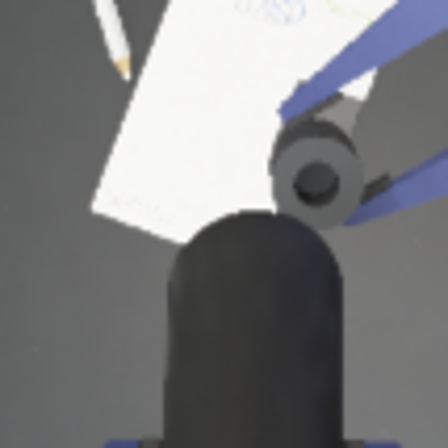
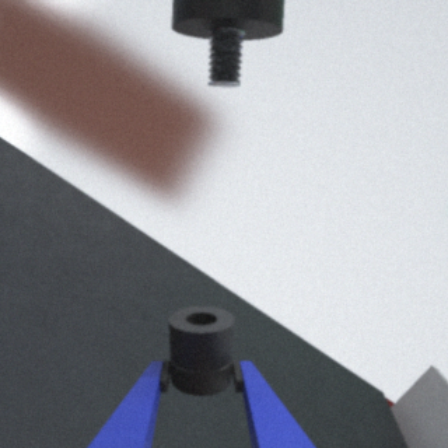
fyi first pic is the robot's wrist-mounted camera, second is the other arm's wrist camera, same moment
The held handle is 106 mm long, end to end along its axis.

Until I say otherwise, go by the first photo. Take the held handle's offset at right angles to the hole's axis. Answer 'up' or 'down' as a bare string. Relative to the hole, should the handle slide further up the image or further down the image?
up
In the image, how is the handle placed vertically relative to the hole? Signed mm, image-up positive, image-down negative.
-1 mm
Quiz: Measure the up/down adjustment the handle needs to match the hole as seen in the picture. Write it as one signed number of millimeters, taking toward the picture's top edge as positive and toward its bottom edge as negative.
+1 mm
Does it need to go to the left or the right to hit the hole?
right
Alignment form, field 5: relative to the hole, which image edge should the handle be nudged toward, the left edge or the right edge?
Right edge
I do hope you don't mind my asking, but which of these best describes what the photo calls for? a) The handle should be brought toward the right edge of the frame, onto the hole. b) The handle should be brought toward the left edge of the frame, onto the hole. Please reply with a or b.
a
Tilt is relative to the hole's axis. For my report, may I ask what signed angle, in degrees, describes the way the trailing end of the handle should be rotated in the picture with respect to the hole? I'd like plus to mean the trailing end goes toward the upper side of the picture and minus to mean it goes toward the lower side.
-2°
